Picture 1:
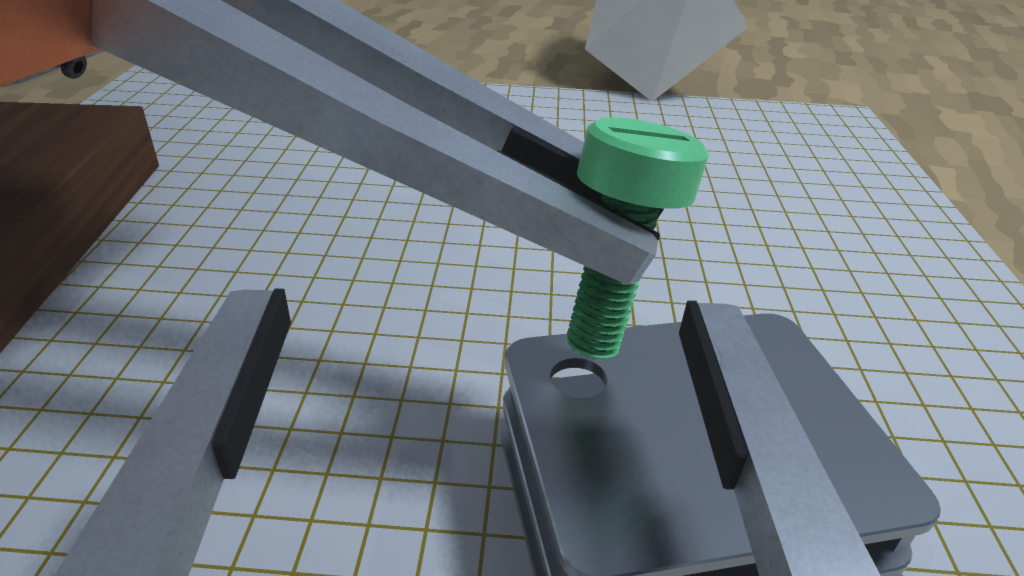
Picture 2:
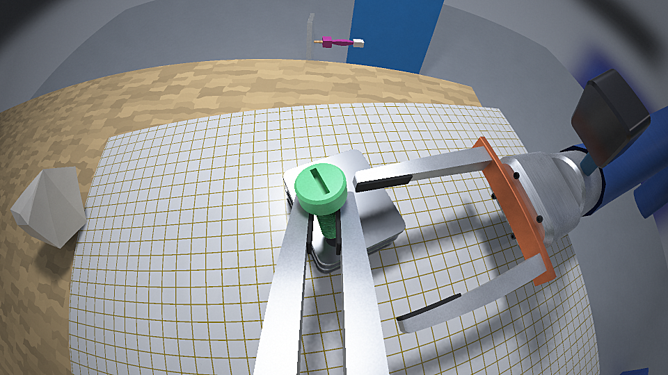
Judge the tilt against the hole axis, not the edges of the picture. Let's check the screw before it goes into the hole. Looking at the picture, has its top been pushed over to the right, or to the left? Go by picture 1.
Right
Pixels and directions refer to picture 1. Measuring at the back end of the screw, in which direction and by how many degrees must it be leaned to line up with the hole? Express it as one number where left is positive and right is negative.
+6°
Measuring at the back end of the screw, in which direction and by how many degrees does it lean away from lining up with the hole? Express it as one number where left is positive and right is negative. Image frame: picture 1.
-6°
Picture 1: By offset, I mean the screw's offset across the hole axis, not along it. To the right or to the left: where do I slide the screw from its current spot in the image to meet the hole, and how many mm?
To the left, 1.9 mm
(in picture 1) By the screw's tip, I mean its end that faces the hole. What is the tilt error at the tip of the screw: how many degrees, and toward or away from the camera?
10° toward the camera
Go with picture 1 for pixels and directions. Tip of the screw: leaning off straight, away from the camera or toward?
Toward
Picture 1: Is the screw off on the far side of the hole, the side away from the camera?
Yes
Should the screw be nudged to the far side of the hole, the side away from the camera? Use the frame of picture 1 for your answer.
No
